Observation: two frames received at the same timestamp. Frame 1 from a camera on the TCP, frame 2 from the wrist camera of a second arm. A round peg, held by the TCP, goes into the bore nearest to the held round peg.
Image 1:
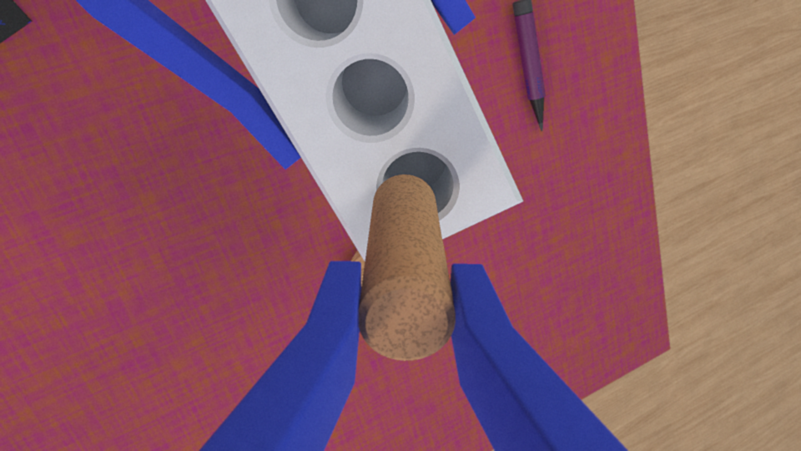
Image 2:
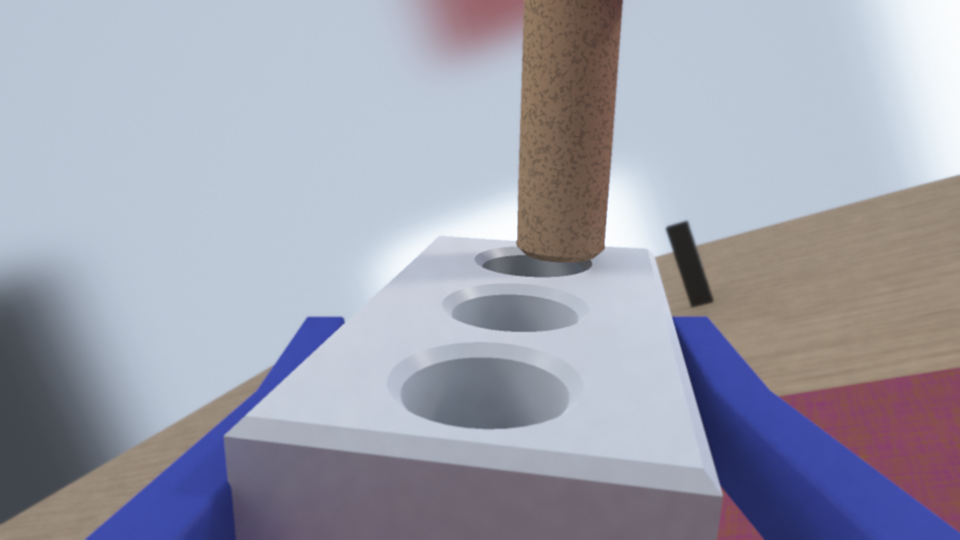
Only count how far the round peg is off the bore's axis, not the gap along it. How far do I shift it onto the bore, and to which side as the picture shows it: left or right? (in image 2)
6.7 mm to the left
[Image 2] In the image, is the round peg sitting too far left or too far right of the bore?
Right
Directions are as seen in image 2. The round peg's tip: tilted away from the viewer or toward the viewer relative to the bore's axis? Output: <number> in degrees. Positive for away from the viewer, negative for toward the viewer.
1
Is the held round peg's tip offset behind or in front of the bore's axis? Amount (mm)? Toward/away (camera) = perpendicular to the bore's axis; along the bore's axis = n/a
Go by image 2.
1.6 mm behind
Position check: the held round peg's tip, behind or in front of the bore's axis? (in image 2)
behind
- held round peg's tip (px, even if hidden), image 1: (404, 202)
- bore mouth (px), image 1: (417, 188)
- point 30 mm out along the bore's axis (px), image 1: (420, 220)
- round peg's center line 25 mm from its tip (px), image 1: (404, 229)
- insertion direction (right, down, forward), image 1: [0.00, -0.39, 0.92]
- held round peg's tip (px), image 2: (559, 252)
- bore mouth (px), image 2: (533, 260)
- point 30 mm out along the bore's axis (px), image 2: (538, 141)
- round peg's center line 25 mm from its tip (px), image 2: (565, 154)
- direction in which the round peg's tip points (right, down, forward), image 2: [-0.02, 0.96, 0.29]
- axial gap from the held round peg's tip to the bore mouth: 1.9 mm
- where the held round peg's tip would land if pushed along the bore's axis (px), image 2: (559, 260)
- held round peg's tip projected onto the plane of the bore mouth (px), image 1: (404, 201)
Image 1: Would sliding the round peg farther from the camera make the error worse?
Yes
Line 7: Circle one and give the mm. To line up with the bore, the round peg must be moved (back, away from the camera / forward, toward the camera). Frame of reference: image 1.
Forward, toward the camera, 4.6 mm
